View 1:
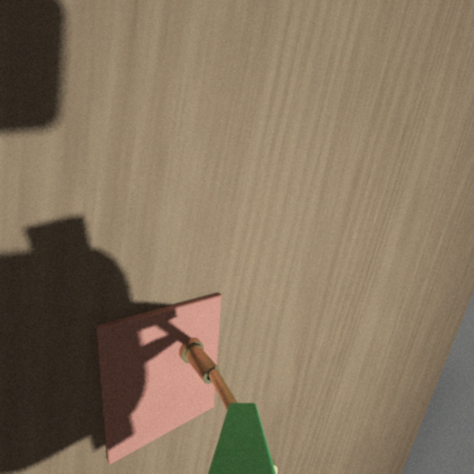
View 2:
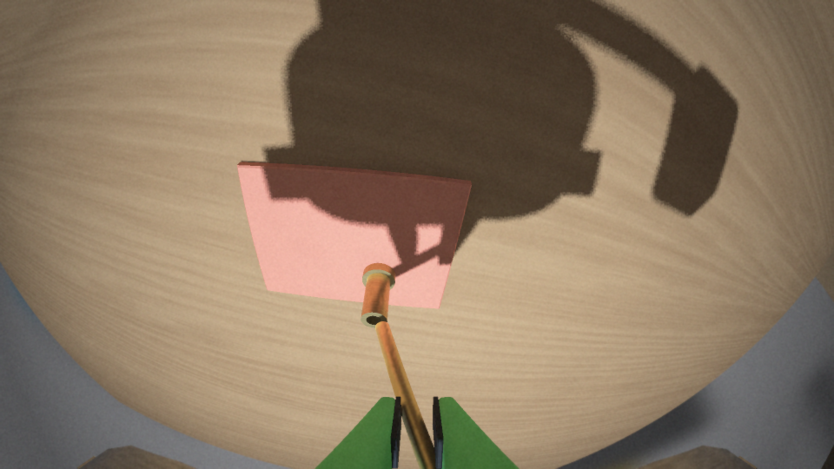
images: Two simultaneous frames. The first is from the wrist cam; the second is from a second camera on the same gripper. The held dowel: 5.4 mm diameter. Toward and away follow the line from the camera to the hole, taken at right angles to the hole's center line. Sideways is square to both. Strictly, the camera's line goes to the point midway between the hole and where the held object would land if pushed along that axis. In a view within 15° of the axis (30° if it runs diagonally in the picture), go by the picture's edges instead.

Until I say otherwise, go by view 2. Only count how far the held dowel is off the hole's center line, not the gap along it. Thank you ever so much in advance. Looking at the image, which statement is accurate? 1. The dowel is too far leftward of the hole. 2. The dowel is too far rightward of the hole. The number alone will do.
2
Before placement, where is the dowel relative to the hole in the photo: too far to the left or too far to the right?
It's too far to the right.
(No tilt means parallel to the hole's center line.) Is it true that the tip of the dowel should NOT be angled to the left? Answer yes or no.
yes
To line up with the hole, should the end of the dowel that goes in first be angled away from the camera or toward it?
toward
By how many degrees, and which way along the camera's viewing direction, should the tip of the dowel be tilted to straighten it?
16° toward the camera
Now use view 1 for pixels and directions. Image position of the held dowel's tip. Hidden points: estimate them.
(214, 374)
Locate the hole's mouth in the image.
(211, 375)
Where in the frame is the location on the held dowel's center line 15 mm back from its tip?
(223, 390)
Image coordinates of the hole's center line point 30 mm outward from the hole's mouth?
(247, 418)
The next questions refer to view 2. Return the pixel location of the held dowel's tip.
(382, 326)
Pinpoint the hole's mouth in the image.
(373, 320)
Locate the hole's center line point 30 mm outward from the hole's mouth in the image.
(366, 392)
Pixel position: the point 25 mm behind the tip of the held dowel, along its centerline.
(397, 375)
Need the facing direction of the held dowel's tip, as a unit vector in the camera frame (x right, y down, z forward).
[-0.28, -0.39, 0.88]
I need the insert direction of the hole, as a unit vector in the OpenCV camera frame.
[0.00, -0.61, 0.79]
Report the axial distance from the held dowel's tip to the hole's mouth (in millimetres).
2.9
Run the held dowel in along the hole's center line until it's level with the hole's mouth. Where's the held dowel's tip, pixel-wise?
(382, 320)
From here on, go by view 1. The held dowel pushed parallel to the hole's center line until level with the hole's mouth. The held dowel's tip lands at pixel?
(211, 370)
